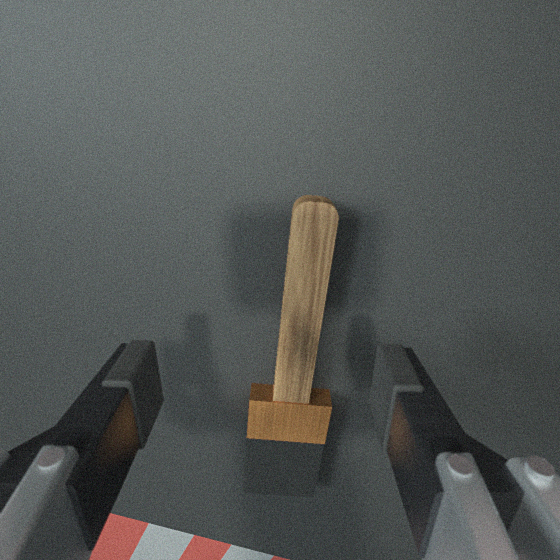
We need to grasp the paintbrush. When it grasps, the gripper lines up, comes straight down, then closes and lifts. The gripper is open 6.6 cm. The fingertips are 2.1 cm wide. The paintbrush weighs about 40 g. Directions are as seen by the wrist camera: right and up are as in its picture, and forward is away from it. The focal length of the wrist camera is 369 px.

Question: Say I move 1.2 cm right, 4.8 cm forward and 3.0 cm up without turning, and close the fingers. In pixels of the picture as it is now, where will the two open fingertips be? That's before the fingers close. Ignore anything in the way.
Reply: (223, 275) and (373, 277)

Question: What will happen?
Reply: It's held firmly, and lifts cleanly.

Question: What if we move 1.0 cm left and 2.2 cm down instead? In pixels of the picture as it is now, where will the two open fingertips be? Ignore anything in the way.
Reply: (127, 442) and (340, 446)

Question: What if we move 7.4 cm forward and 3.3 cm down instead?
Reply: (206, 400) and (336, 402)

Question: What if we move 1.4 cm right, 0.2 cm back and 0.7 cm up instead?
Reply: (204, 349) and (421, 352)

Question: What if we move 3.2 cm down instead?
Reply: (160, 476) and (372, 479)

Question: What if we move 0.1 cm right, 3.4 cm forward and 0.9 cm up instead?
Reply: (189, 328) and (352, 330)

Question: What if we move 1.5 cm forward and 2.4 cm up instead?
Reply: (173, 292) and (361, 295)
